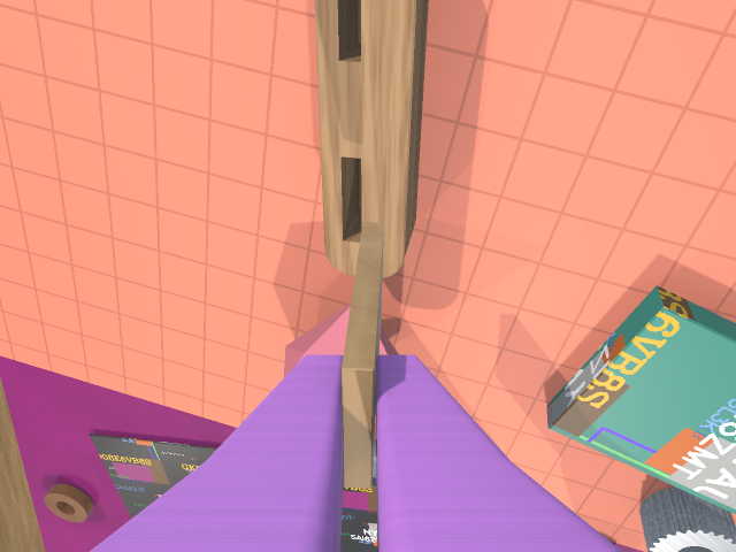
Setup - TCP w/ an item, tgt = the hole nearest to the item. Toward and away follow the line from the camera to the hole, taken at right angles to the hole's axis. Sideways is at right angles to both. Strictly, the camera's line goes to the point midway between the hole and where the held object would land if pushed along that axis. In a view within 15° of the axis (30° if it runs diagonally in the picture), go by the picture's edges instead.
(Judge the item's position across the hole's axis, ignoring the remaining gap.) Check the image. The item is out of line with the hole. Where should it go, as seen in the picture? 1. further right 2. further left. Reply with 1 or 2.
2

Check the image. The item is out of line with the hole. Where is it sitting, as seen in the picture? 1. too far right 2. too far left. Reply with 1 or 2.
1

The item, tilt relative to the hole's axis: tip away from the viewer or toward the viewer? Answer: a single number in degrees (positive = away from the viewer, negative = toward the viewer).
+7.6

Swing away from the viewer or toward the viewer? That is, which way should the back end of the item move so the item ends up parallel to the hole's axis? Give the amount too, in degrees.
Away, 7.6°

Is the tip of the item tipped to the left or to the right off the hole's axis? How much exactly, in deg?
Left, 6.9°

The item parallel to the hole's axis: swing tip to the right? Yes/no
Yes
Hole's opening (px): (351, 201)
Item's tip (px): (372, 270)
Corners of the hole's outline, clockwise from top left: (340, 156), (361, 158), (361, 242), (342, 240)

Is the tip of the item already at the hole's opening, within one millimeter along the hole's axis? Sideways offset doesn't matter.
No
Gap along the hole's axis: 29.5 mm
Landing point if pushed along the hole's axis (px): (394, 214)
